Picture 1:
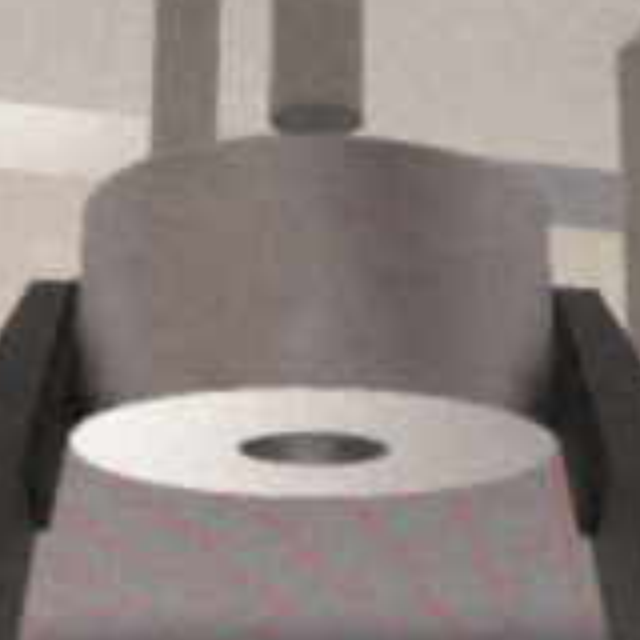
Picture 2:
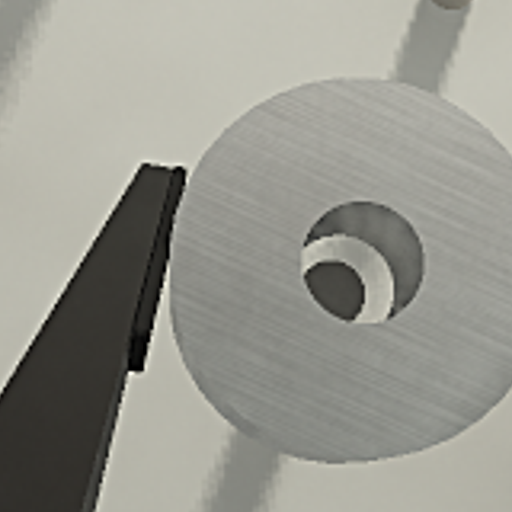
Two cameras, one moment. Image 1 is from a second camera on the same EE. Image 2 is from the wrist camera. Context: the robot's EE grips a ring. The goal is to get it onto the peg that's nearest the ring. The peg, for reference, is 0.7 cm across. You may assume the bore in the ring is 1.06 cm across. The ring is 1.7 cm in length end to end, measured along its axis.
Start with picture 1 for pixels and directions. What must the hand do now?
It's lined up and straight, so push it straight on.
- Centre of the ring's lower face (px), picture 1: [315, 221]
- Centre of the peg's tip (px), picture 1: [316, 121]
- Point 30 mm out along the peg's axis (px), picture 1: [312, 529]
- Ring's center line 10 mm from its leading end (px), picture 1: [314, 357]
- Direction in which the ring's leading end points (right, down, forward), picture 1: [0.01, -0.96, 0.27]
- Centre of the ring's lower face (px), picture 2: [339, 289]
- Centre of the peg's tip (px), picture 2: [331, 293]
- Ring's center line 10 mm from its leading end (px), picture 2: [353, 273]
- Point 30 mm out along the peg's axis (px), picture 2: [373, 243]
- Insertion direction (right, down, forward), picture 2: [-0.14, 0.25, 0.96]
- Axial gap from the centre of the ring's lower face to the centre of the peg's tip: 8.0 mm
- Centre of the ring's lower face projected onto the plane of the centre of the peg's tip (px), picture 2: [330, 300]
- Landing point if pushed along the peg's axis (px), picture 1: [316, 117]
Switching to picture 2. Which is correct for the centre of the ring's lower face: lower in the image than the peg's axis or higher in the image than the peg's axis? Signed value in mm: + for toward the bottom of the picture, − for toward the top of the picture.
0.7
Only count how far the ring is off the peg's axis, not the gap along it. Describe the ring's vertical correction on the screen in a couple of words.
Move it up
